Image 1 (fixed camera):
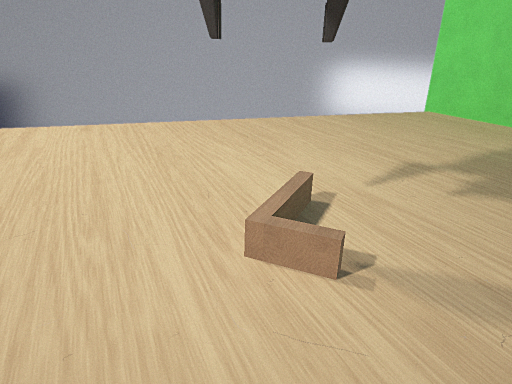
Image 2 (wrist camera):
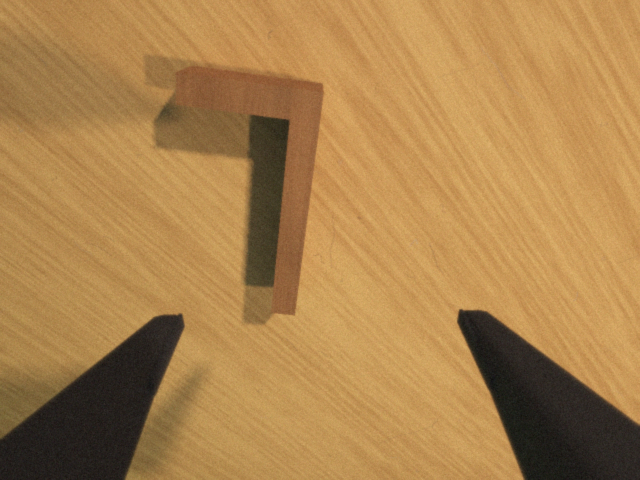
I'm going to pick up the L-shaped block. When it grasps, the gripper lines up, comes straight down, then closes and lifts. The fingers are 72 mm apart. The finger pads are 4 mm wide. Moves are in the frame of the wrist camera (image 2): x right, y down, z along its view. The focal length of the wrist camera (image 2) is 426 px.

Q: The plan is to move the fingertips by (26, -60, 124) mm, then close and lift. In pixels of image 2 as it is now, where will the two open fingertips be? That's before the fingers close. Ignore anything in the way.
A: (302, 169) and (432, 167)

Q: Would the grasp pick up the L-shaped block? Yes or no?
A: No
